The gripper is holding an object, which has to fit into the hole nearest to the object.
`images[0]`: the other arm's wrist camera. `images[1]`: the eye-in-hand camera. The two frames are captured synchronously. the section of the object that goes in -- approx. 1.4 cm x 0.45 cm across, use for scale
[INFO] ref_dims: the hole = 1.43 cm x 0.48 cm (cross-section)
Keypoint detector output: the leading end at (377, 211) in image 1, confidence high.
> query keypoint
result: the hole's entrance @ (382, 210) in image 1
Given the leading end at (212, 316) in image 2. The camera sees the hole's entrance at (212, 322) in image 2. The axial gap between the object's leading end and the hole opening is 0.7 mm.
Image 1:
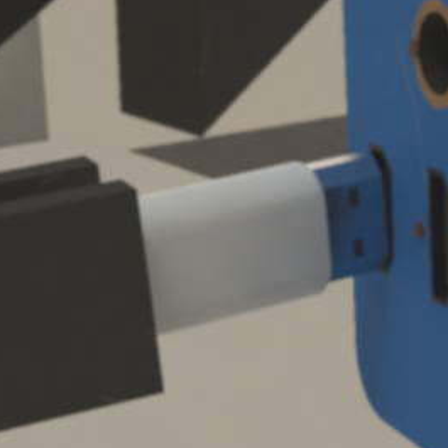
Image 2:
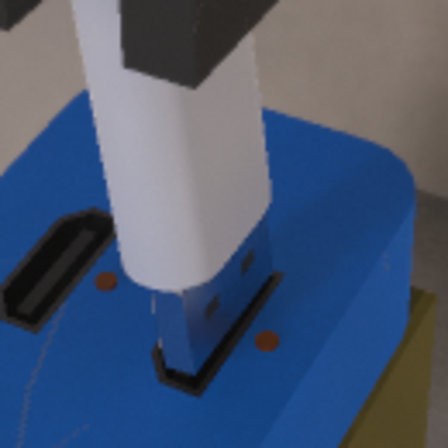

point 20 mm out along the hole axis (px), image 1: (224, 233)
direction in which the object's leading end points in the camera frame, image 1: [0.89, -0.21, 0.40]
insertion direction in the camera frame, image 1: [0.94, -0.13, 0.31]
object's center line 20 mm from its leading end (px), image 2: (181, 121)
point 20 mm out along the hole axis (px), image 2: (202, 143)
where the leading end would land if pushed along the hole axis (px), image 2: (212, 322)
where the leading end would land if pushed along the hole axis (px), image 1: (382, 211)

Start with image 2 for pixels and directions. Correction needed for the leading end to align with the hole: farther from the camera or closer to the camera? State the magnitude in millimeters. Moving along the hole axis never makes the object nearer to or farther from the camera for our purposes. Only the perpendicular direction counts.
0.0 mm

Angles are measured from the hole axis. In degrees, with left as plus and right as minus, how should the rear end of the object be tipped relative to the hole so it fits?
-4.3°

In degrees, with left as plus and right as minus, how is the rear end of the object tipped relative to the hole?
+4.3°

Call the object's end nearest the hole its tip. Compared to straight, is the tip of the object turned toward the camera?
Yes

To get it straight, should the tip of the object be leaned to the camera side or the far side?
Lean it 6.2° to the far side.

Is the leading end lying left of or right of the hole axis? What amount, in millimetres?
0.0 mm

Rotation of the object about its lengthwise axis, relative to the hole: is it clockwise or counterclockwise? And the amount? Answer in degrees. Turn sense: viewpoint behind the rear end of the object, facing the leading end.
0.0°

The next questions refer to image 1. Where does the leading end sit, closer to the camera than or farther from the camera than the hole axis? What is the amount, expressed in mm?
0.0 mm

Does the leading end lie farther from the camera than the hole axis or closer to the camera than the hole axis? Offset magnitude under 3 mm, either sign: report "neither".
neither
